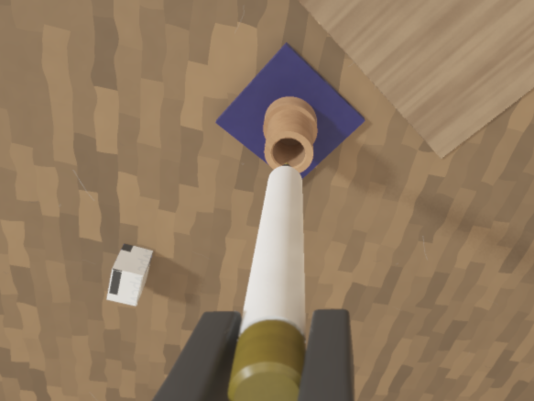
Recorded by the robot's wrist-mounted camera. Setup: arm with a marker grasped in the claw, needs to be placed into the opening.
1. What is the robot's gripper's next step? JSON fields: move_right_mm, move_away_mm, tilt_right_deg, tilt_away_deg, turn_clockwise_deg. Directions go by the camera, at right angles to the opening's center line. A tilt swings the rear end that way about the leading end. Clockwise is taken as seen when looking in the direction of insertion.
{"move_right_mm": 0.5, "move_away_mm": 0.5, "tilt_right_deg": 0, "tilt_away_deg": 15, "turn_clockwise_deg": 0}
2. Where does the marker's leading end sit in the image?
x=286, y=164
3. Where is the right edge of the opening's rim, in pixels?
x=305, y=155
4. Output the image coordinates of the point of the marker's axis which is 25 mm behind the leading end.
x=285, y=182
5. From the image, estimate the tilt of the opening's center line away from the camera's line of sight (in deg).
28
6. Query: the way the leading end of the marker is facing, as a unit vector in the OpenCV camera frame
[-0.09, -0.41, 0.91]
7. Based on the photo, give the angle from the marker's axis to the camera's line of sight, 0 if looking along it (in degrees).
15
